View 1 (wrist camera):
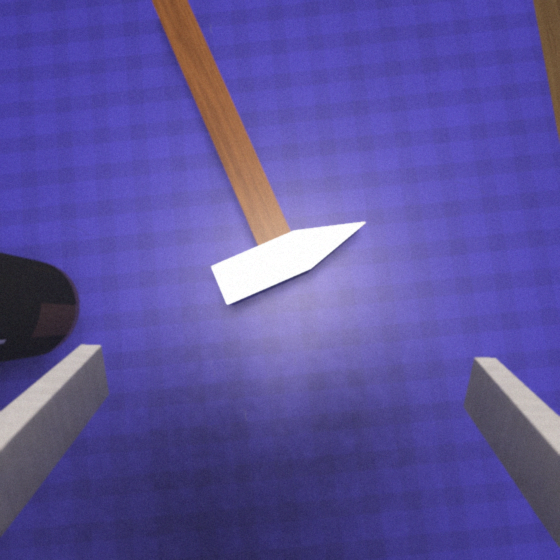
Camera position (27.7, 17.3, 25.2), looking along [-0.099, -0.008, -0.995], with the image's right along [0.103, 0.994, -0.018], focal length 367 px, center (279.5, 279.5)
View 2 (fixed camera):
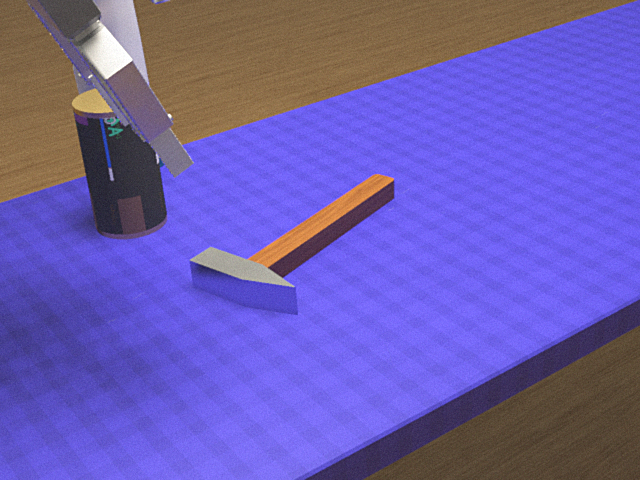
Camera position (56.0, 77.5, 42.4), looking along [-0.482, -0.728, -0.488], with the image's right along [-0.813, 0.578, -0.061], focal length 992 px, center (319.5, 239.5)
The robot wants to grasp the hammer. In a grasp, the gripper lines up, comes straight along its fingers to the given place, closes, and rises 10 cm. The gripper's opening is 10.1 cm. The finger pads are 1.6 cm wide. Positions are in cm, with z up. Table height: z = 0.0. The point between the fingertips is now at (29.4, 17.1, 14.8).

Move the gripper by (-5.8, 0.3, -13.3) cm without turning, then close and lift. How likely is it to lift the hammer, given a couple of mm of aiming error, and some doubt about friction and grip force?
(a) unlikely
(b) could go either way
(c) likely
c

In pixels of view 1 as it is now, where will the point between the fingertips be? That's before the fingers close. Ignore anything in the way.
(282, 253)

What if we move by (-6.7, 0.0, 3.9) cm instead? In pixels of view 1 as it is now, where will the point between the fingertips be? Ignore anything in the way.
(247, 53)

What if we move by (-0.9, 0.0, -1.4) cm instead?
(282, 340)

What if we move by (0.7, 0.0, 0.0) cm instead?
(287, 400)
